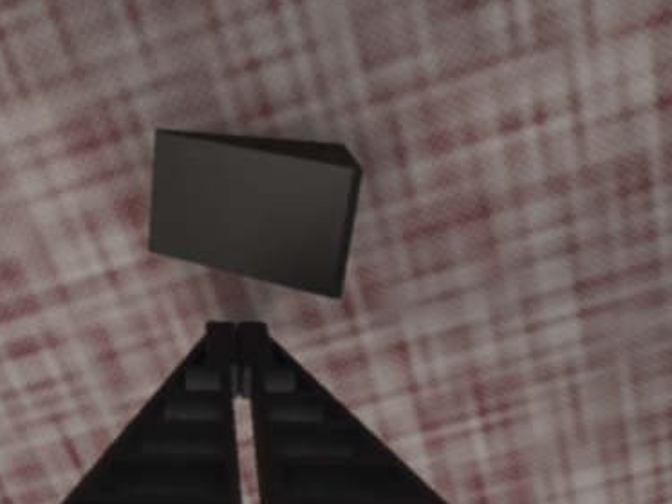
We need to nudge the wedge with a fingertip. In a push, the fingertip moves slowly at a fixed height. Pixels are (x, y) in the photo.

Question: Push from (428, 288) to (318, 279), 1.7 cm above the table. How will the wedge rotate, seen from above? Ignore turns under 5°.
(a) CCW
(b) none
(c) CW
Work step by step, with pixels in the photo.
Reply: In the photo, it goes mostly left.
The center of mass is at (269, 208). Projected to the push's height, it's at (273, 223).
The push's line passes below the center of mass.
Pushing left, below the center of mass, turns it clockwise.
Answer: c
